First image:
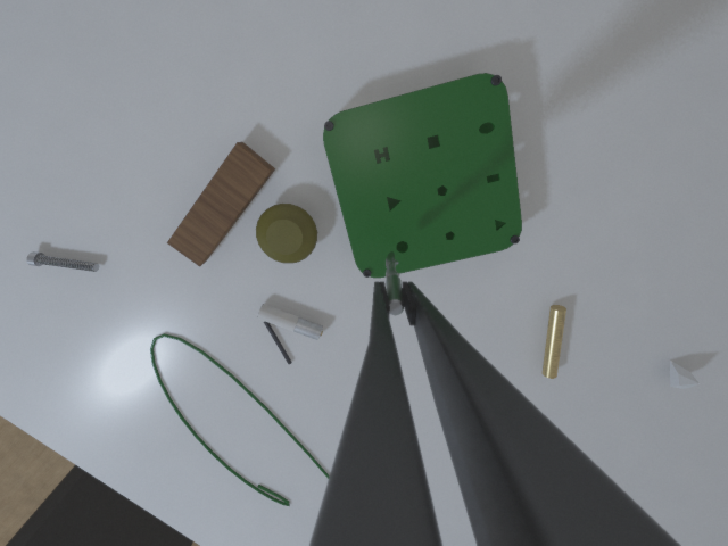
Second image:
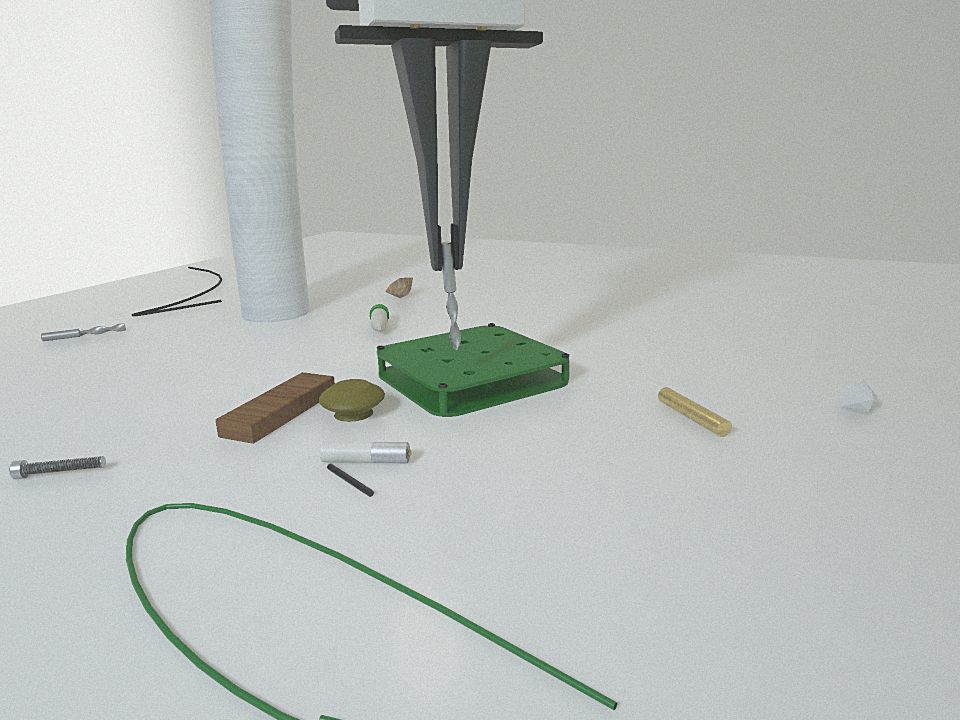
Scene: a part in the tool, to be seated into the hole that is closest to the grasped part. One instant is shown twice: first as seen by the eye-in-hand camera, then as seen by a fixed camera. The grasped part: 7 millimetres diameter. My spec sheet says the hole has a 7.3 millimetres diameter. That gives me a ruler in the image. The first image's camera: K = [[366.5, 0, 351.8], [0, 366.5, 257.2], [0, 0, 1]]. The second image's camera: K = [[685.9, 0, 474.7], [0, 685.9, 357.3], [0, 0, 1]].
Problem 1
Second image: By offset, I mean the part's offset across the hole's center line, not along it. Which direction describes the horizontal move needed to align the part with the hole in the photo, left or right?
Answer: Right
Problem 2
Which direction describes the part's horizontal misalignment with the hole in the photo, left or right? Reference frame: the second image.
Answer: Left
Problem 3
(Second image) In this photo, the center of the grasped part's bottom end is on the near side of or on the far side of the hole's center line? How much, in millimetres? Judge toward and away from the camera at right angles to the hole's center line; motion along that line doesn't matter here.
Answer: 2.8 mm to the near side
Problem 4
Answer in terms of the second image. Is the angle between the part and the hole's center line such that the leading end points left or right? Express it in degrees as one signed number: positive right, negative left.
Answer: 3
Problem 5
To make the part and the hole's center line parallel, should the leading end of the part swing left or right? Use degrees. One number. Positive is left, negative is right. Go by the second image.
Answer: 3
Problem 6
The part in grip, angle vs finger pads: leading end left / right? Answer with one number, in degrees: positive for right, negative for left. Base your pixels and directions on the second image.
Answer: 5
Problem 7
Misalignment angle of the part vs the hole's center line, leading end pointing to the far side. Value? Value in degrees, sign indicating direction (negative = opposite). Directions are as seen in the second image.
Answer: 1
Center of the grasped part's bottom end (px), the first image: x=391, y=257
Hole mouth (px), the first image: x=402, y=247
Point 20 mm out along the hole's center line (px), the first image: x=406, y=257
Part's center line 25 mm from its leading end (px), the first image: x=392, y=273
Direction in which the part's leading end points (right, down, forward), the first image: [0.08, -0.32, 0.94]
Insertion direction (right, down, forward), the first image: [0.02, -0.32, 0.95]
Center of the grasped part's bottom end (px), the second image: x=456, y=348
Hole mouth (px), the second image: x=469, y=372
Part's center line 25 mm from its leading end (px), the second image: x=452, y=307
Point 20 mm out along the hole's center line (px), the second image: x=468, y=341
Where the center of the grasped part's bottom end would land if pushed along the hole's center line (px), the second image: x=457, y=374
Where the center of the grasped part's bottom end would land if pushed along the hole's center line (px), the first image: x=389, y=248
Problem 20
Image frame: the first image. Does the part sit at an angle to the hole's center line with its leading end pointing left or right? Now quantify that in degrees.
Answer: 3° right
